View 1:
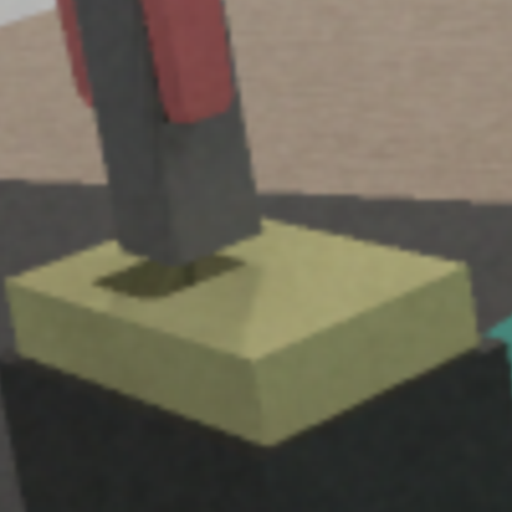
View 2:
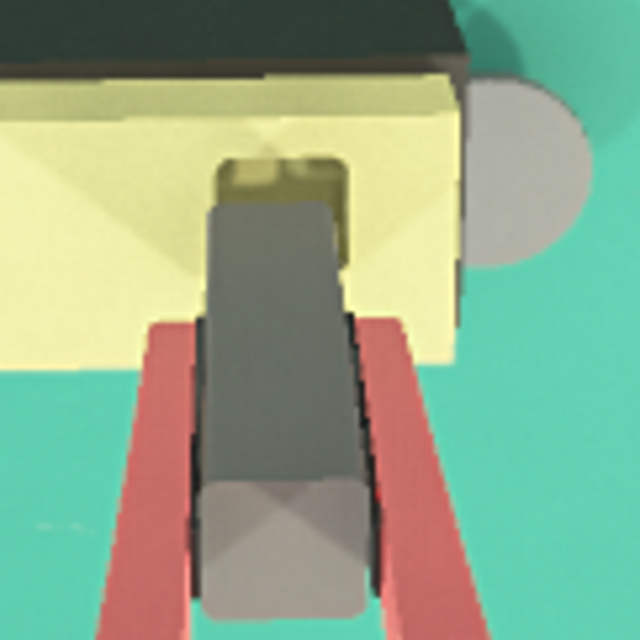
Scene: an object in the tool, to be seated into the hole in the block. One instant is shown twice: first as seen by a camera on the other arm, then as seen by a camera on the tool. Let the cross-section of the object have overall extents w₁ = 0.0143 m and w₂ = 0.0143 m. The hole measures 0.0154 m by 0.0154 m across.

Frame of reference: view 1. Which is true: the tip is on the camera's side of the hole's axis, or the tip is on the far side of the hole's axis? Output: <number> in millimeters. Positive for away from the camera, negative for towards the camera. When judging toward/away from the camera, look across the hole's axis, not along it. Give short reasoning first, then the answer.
View 1: tip at (191,241), hole at (169,272)
View 2: tip at (270,258), hole at (282,217)
Let g be the gap along the axis, d the offset away from view 1's camera, and s the offset to the right in view 1
s ≈ 3.5 mm
In view 1 it looks 3.4 mm out along the axis: 0.95 g + 0.3 d = 3.4
In view 2 it looks -1.6 mm across the axis (right is positive): 0.83 d - 0.55 s = -1.6
Solving: g = 3.5 mm, d = 0.4 mm
Answer: 0.4

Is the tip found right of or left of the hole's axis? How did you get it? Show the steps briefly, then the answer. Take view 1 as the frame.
Tip at (191,241), hole at (169,272)
Gap along the axis ≈ 3.4 mm
Pushed straight in, it lands at (196,266)
Its miss has a component of 27.5 px right
Scale that way ≈ 7.89 px/mm
Offset = 27.5 / 7.89 = 3.5 mm
Answer: Right

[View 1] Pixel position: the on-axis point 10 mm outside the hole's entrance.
(156,199)

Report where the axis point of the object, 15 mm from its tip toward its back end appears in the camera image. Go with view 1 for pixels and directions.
(172,130)

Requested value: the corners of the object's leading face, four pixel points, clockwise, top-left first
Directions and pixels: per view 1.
(115,250), (206,217), (268,231), (175,267)

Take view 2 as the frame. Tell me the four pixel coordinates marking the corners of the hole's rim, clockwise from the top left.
(214,158), (349,156), (348,275), (216,277)

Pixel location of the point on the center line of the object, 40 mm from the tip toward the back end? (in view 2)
(282,508)

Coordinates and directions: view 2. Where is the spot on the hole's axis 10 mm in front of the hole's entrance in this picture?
(285,265)

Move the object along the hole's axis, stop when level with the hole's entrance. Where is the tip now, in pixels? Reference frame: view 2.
(269,242)

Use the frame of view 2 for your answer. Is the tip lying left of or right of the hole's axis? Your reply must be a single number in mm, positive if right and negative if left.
-1.6

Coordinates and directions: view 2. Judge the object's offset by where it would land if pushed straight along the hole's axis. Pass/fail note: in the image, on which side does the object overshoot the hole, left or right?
Left
